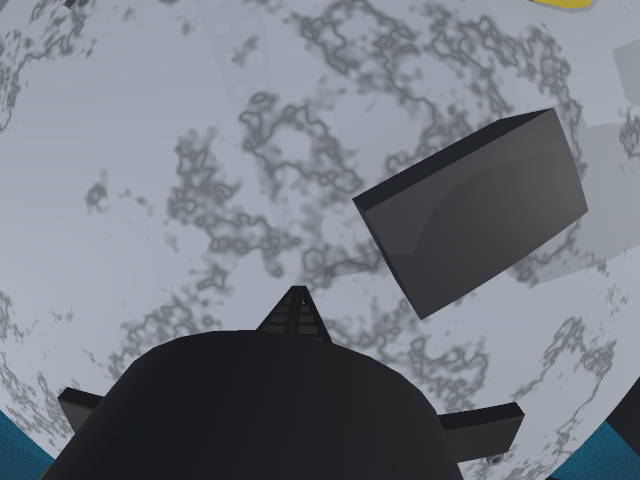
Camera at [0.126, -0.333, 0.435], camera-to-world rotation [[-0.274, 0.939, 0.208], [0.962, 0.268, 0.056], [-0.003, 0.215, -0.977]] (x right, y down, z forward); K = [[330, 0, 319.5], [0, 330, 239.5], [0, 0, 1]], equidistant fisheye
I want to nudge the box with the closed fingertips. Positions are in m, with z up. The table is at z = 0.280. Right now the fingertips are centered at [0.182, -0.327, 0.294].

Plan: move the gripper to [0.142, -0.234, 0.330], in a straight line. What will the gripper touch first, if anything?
The box
